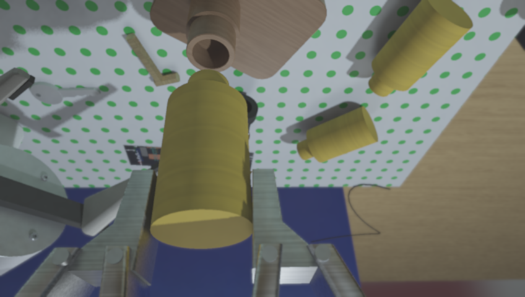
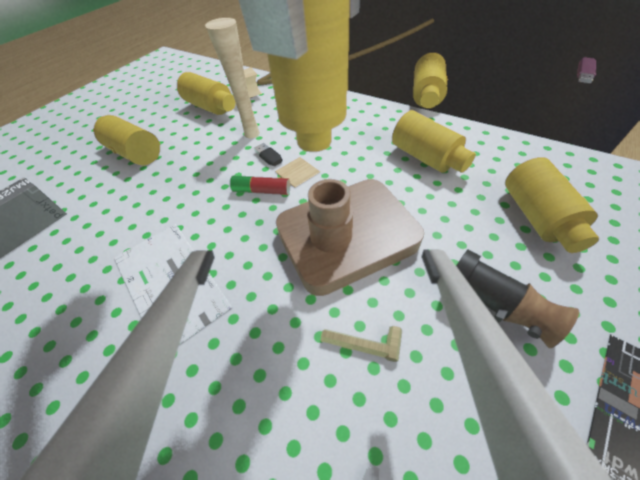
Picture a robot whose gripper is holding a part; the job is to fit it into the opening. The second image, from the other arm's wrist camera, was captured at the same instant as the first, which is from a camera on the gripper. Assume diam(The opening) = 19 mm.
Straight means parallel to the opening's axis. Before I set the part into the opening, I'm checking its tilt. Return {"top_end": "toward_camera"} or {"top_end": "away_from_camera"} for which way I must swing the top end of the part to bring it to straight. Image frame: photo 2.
{"top_end": "toward_camera"}
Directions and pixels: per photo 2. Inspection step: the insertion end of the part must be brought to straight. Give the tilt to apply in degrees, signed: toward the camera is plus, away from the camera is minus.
-3°
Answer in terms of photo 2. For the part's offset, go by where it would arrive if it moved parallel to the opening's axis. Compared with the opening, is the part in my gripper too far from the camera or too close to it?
It's too far from the camera.
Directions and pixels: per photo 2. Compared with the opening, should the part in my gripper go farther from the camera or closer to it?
It should go closer to the camera.
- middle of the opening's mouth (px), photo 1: (210, 54)
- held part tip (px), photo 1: (208, 84)
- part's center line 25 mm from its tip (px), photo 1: (207, 127)
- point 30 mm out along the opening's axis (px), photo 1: (206, 96)
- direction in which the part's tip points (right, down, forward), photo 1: [-0.07, -0.81, 0.58]
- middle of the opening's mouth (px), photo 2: (328, 192)
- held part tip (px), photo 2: (314, 142)
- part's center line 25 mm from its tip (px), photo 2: (310, 93)
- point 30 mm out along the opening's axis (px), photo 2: (326, 150)
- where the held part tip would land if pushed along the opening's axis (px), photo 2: (318, 186)
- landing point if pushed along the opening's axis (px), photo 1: (213, 41)
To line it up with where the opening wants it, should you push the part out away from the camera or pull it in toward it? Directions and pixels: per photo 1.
Push out
